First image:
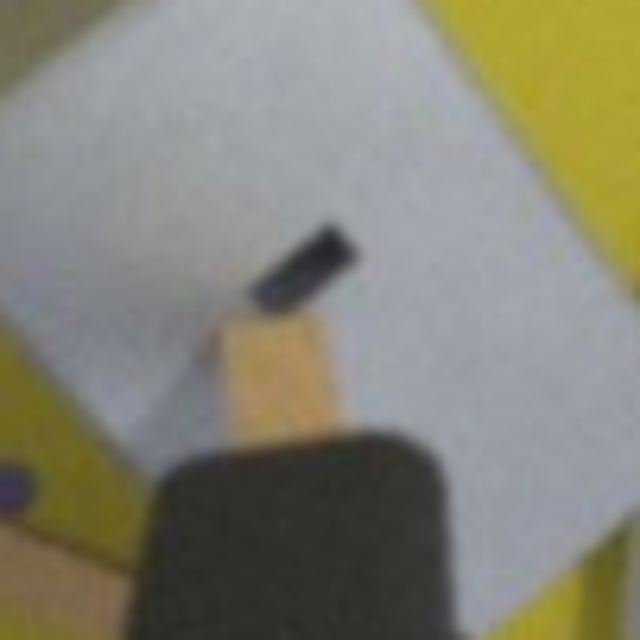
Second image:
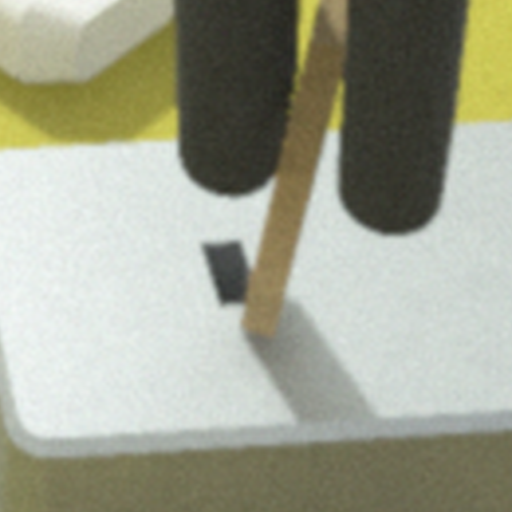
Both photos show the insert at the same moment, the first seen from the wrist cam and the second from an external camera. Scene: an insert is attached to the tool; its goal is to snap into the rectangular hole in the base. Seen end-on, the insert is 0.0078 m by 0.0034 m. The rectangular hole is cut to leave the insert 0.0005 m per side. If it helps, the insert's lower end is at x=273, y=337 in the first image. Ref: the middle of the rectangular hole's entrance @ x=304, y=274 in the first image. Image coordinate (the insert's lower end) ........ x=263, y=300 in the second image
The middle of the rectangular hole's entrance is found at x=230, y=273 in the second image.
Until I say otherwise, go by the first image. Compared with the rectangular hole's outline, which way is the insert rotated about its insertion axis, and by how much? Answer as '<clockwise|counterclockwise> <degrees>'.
clockwise 24

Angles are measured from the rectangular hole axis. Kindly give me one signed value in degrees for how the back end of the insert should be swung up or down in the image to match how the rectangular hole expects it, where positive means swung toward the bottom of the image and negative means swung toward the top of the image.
-8°

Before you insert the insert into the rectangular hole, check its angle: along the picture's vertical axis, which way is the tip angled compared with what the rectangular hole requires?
Up

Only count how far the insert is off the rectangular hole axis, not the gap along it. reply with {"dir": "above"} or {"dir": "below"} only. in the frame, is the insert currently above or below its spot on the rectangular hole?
{"dir": "below"}

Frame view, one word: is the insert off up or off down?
down

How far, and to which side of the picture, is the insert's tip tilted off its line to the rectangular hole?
12° to the right

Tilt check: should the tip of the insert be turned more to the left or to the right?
left
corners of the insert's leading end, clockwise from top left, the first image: x=219, y=329, x=319, y=309, x=326, y=345, x=228, y=365
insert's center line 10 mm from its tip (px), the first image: x=285, y=406
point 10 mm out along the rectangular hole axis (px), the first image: x=347, y=318
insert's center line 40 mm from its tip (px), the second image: x=321, y=73
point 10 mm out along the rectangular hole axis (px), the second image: x=237, y=199
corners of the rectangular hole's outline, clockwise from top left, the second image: x=199, y=242, x=241, y=240, x=262, y=303, x=219, y=306
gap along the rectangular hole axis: 1.2 mm
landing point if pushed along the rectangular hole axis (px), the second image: x=263, y=308
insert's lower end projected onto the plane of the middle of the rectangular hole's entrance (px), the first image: x=268, y=332

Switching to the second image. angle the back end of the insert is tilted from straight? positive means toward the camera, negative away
+14°

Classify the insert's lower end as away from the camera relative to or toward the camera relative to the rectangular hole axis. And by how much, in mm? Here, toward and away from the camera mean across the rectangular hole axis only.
toward, 4.1 mm

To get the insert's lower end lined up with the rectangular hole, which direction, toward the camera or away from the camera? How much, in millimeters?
away, 4.1 mm
